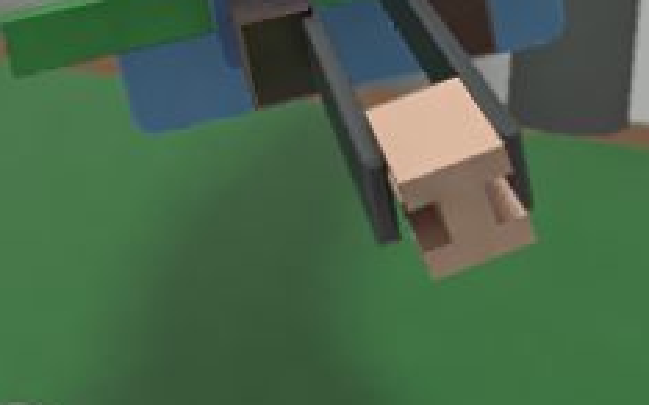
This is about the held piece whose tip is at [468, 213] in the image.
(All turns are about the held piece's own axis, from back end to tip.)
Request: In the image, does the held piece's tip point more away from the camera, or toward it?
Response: toward
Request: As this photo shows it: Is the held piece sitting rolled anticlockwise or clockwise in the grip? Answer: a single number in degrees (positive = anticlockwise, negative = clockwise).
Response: 8
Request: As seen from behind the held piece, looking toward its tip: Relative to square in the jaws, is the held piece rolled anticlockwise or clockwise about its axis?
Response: clockwise
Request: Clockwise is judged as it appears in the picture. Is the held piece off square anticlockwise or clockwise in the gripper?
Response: anticlockwise
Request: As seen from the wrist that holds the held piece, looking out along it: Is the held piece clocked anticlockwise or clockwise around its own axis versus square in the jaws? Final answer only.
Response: clockwise
